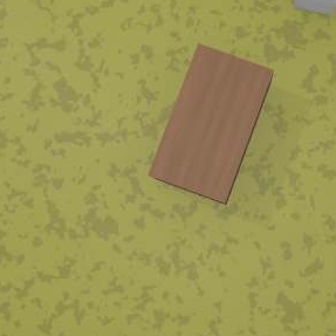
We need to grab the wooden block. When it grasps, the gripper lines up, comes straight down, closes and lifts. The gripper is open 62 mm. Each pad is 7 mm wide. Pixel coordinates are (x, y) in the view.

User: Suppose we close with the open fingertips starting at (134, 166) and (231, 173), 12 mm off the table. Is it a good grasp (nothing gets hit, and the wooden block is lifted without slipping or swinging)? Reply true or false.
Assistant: false
